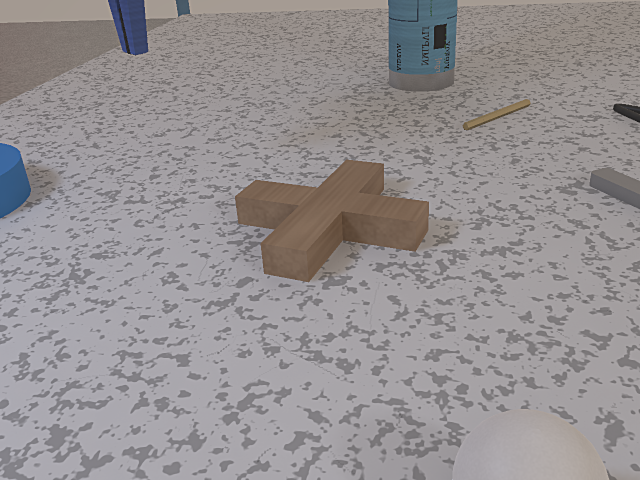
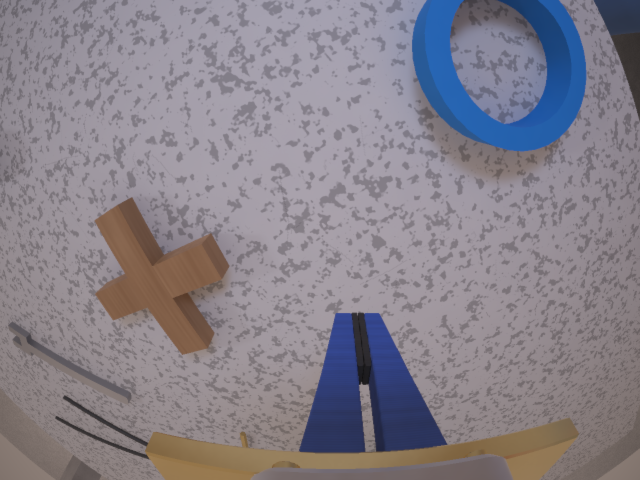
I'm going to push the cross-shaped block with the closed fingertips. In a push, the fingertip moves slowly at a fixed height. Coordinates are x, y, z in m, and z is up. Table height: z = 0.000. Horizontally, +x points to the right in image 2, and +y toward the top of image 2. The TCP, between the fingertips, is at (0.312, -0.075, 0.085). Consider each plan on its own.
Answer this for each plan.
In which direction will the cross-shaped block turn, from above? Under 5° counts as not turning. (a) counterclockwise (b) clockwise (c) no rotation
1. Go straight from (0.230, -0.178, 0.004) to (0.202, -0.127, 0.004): c
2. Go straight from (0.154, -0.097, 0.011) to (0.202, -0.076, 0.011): b
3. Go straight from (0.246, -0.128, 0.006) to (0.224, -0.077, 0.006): a
